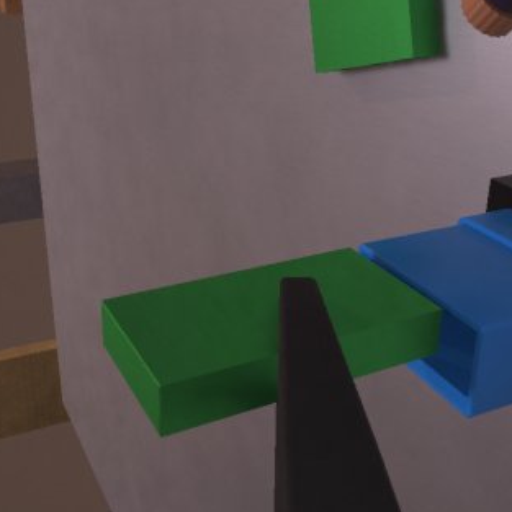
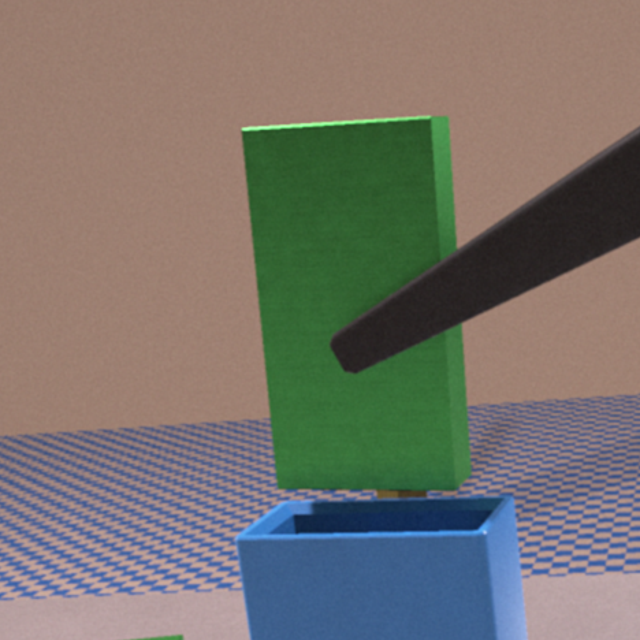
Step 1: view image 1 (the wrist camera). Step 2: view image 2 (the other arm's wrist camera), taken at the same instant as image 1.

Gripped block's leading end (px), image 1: [391, 296]
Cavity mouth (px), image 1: [409, 323]
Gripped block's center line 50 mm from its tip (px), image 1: [219, 340]
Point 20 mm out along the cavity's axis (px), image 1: [345, 340]
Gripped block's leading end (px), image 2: [374, 482]
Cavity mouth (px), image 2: [376, 516]
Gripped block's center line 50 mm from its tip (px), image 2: [354, 239]
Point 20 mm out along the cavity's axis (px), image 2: [364, 419]
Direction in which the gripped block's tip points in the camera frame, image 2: [0.06, 0.97, 0.25]
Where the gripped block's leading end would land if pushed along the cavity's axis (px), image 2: [377, 504]
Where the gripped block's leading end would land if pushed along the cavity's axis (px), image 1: [406, 292]
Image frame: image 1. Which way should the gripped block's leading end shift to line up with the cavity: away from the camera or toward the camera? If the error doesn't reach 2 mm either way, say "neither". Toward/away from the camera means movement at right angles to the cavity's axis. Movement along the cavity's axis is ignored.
Away
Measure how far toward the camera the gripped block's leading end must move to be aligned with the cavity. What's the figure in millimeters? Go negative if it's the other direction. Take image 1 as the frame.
-2.7
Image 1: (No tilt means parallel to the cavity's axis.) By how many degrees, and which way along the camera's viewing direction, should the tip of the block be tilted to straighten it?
2° toward the camera
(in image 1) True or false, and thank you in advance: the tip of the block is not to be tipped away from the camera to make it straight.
True
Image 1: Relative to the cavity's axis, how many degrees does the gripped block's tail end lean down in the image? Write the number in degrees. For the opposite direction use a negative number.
1
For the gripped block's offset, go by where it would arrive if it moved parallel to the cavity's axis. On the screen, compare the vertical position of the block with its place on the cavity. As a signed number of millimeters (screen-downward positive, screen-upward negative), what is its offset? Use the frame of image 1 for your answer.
-8.0 mm
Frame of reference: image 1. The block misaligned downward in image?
No
